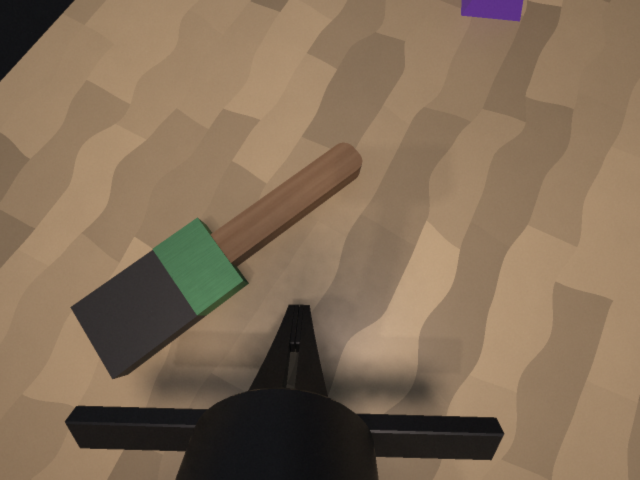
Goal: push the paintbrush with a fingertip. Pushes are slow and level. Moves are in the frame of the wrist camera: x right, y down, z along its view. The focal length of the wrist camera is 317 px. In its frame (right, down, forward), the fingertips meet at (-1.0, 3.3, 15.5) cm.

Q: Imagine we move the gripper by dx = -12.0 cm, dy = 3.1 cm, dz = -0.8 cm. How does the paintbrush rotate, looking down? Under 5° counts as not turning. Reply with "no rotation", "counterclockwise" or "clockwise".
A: clockwise

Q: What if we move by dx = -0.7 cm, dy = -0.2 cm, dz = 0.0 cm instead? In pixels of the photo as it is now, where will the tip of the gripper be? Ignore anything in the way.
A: (284, 304)
